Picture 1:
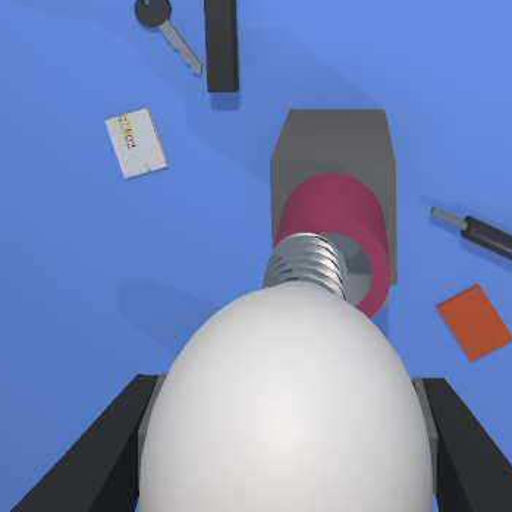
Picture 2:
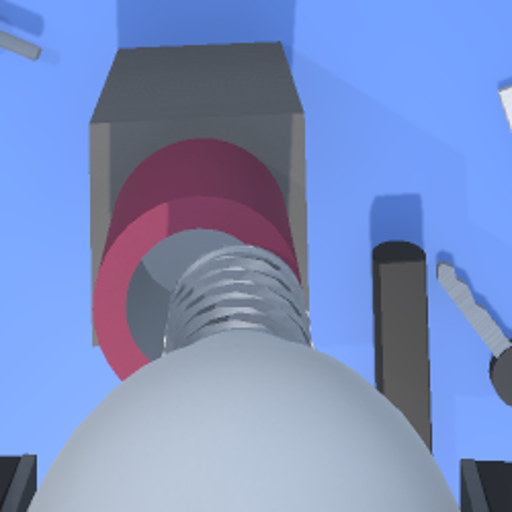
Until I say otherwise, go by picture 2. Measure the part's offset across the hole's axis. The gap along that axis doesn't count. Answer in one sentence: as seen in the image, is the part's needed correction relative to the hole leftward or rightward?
Its needed correction is leftward.
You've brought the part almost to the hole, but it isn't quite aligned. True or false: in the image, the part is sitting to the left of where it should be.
False
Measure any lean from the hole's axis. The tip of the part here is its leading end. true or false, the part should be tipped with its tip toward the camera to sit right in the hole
false
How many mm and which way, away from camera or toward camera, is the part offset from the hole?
1.4 mm away from the camera.
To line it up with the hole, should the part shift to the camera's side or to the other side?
the camera's side
